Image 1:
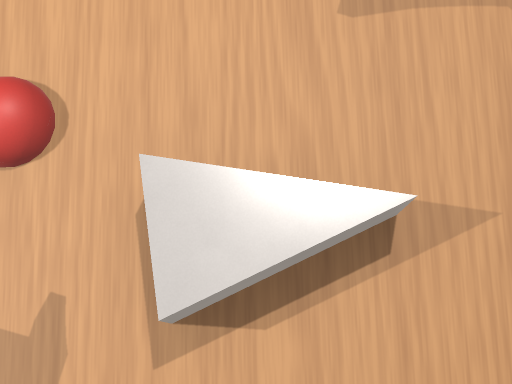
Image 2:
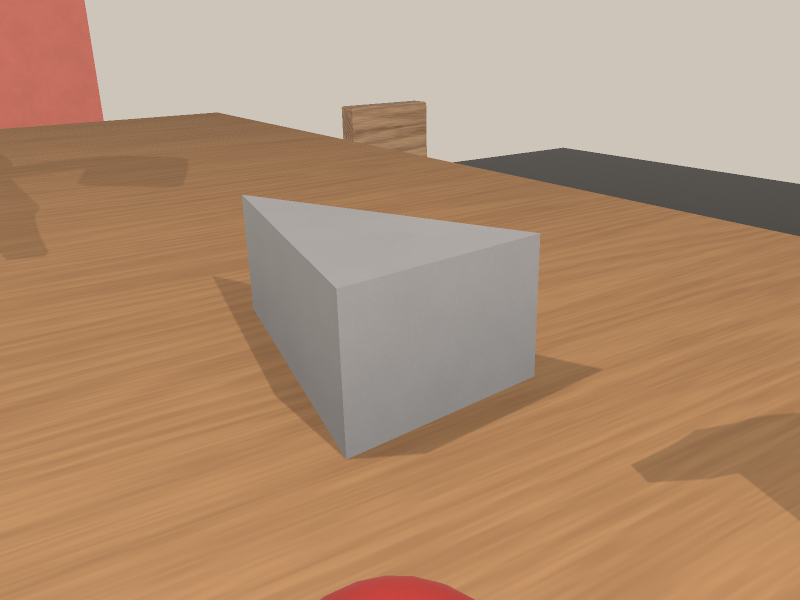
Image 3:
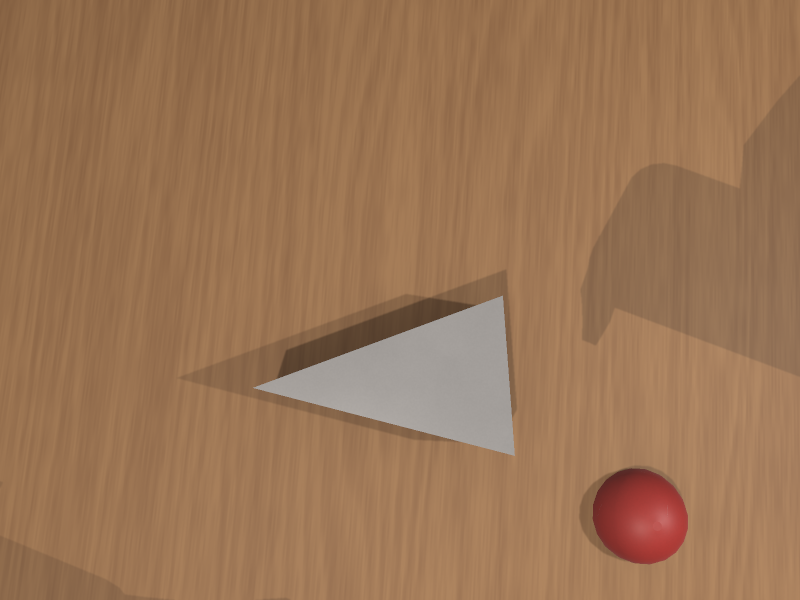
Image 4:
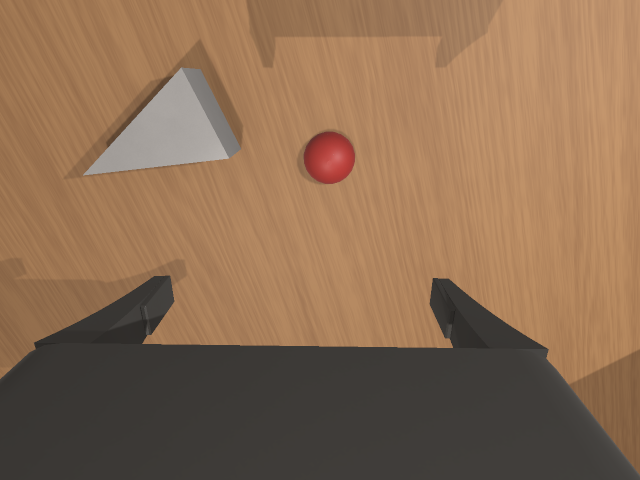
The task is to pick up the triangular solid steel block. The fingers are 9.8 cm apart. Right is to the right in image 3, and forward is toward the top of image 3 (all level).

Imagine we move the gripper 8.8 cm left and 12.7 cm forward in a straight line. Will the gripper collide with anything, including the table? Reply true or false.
false
